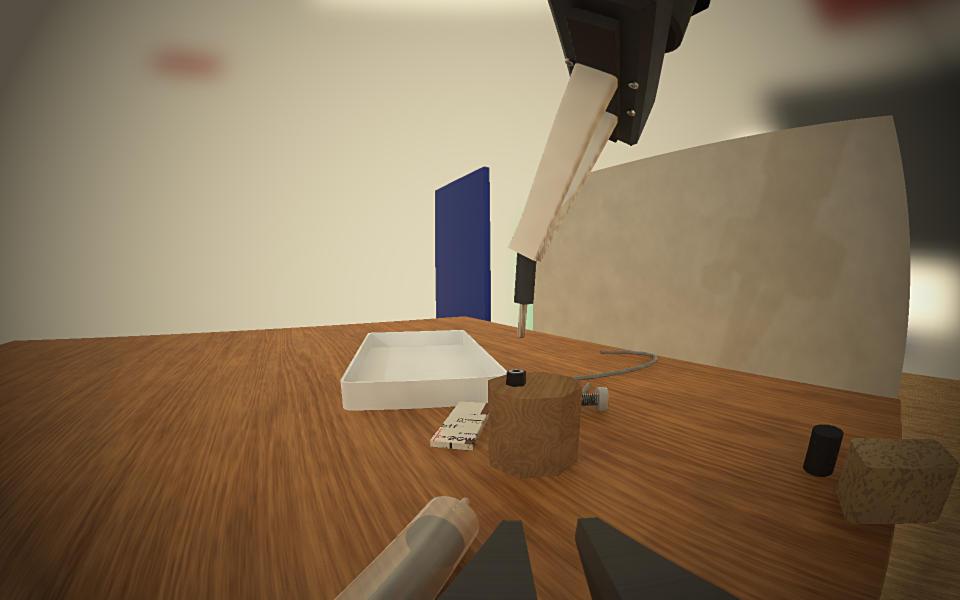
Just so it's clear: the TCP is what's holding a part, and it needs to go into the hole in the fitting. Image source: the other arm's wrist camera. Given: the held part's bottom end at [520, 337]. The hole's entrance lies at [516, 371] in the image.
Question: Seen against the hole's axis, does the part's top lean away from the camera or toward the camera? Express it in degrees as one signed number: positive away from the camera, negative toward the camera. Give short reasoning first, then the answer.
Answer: If it were straight, the part would be seen about 80° from end-on
It's seen about 77° from end-on
Its top leans 80 - 77 = 3° toward the camera, so its bottom points away from the camera
Answer: -3
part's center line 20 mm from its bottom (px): [523, 298]
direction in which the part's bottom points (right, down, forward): [-0.06, 0.99, 0.13]
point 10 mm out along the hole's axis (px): [516, 353]
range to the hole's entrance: 20.6 cm
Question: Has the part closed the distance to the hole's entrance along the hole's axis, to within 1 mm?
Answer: no
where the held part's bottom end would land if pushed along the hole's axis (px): [520, 374]
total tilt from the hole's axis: 5°
